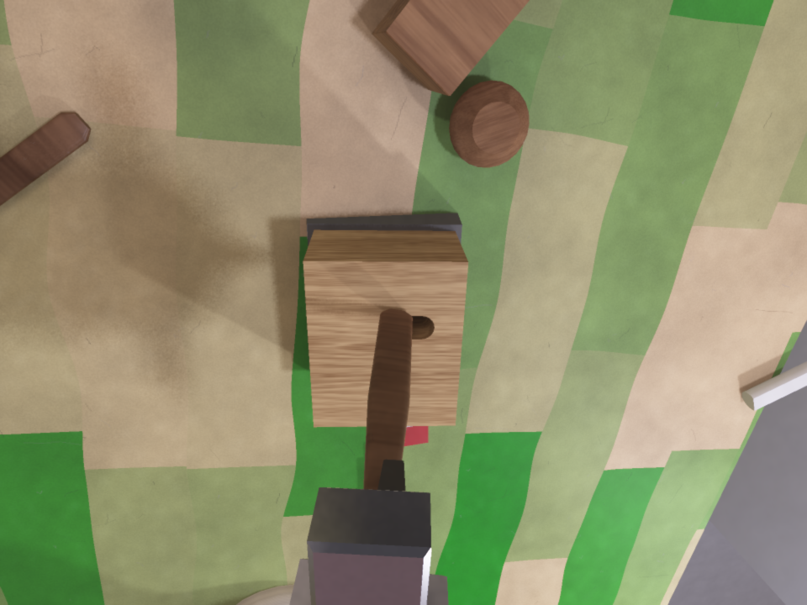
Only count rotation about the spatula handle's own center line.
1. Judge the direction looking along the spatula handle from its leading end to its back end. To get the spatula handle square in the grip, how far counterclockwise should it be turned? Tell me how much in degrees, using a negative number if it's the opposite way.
-6
